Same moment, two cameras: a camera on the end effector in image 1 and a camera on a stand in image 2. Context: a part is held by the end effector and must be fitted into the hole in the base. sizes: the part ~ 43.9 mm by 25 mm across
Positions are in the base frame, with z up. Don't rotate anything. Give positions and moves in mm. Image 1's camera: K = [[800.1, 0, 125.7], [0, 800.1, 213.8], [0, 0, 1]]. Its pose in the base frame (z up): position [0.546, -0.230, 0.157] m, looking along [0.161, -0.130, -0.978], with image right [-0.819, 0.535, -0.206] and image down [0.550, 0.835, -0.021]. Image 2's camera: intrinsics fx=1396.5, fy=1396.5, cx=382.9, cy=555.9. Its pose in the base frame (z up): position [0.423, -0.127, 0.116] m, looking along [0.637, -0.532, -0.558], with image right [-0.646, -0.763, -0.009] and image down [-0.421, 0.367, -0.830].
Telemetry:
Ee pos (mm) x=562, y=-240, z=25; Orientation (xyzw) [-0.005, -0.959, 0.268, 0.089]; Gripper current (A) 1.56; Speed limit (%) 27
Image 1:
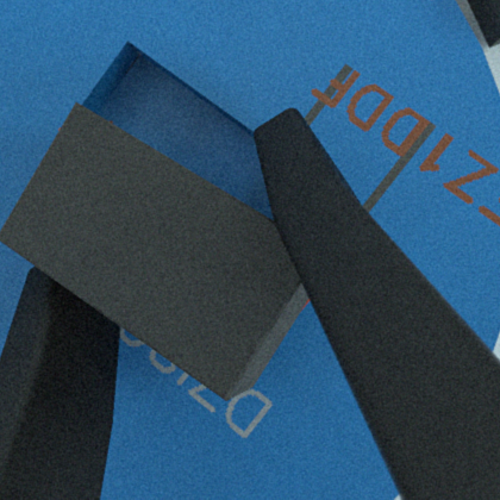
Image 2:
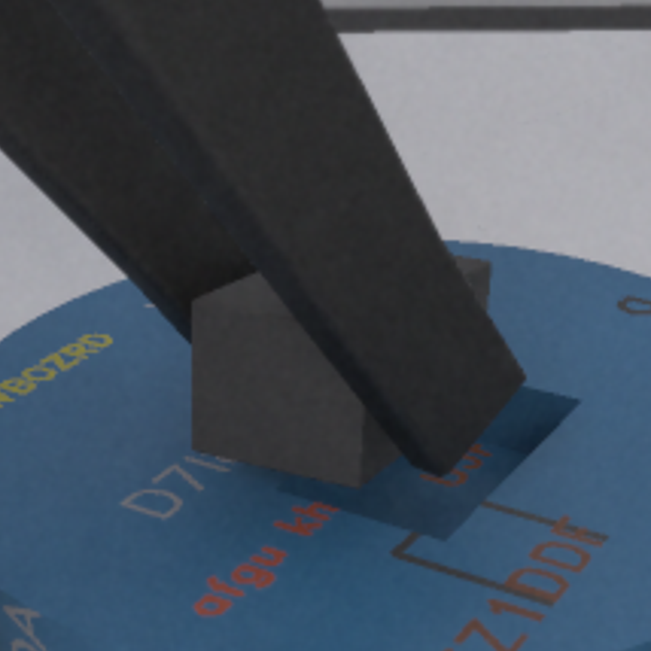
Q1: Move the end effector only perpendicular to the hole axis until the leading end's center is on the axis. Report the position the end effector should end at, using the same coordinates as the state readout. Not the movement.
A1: x=555, y=-252, z=25
